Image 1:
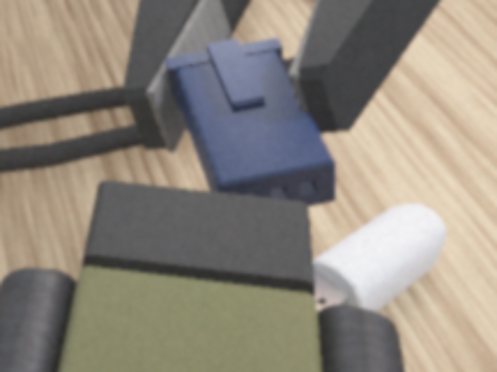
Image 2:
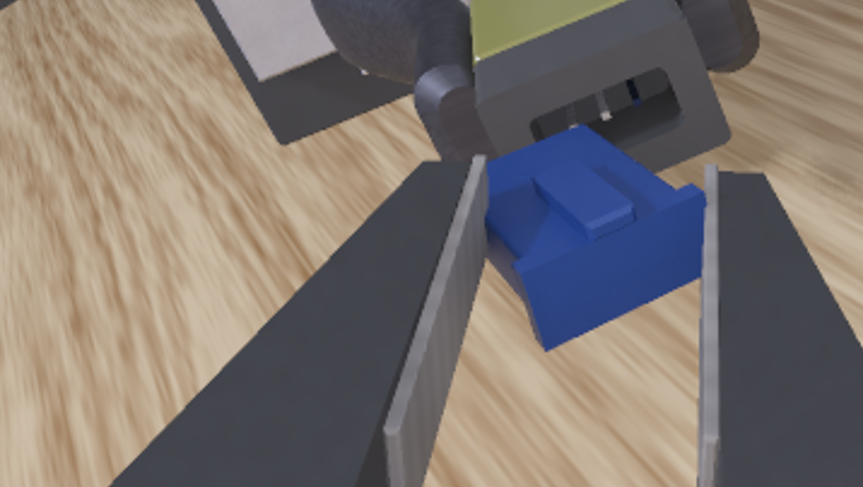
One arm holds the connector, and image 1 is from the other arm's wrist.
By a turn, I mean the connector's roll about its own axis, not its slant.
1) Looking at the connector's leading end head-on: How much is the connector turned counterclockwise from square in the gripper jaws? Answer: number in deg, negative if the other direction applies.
-17.7
